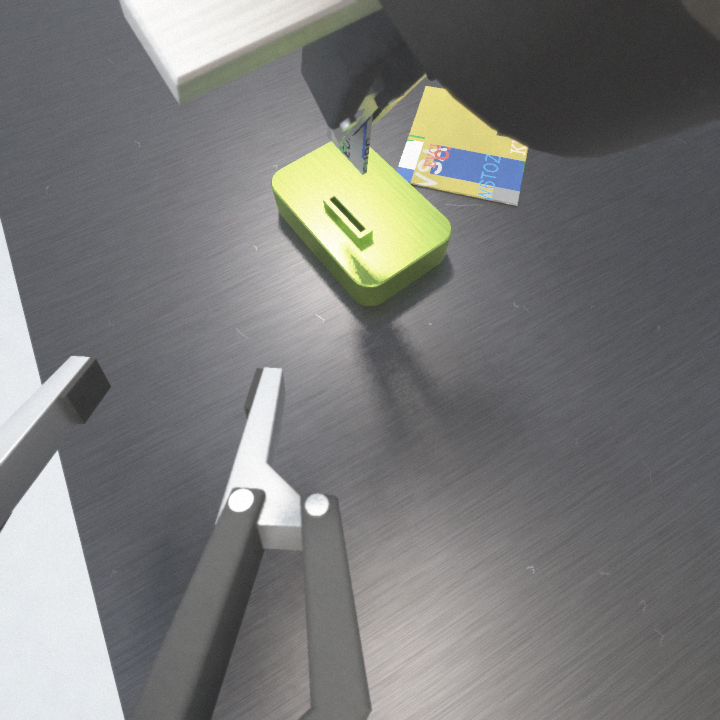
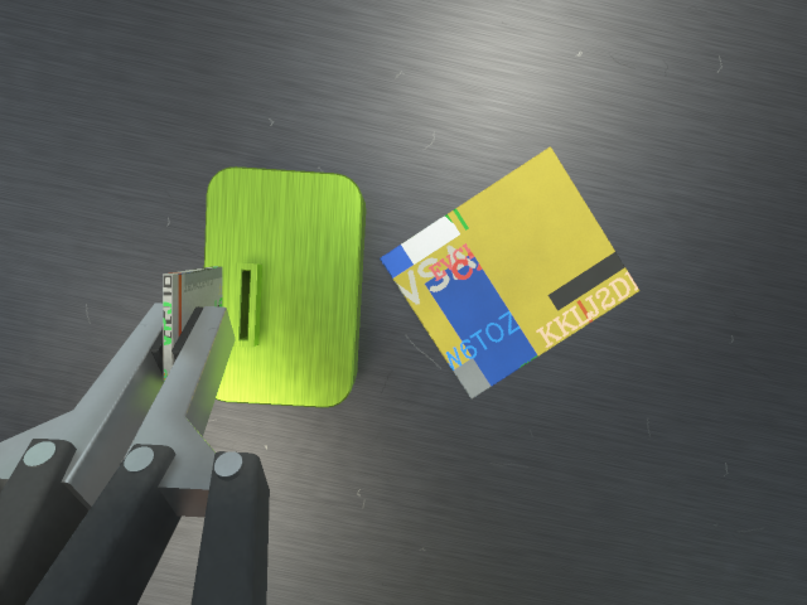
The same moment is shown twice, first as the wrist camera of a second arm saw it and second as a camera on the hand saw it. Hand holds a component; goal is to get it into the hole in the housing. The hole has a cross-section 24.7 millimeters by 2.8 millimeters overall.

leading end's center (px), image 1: x=346, y=155
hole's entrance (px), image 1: x=347, y=213
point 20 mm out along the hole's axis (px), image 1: x=344, y=179
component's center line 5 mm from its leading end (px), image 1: x=346, y=144
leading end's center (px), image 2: x=218, y=307
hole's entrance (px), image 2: x=244, y=305
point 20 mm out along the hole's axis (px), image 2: x=222, y=309
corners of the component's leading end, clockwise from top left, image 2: x=215, y=266, x=222, y=266, x=222, y=348, x=214, y=347
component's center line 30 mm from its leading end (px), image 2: x=171, y=327
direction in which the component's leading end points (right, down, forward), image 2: [-0.06, -0.14, 0.99]
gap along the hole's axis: 29.4 mm
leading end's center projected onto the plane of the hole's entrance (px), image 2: x=251, y=301
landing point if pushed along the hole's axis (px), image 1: x=349, y=209
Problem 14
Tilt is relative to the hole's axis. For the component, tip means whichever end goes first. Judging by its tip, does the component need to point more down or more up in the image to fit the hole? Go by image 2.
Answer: down
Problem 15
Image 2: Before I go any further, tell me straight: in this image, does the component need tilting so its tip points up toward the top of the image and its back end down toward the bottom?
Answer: No
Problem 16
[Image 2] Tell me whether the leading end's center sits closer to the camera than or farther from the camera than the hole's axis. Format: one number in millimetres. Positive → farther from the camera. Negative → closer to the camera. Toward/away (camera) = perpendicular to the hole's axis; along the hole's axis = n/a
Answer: -2.8
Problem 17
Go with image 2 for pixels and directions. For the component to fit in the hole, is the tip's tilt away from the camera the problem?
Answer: Yes
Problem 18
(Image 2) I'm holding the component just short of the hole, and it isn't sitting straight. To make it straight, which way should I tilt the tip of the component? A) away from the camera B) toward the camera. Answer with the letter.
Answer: B
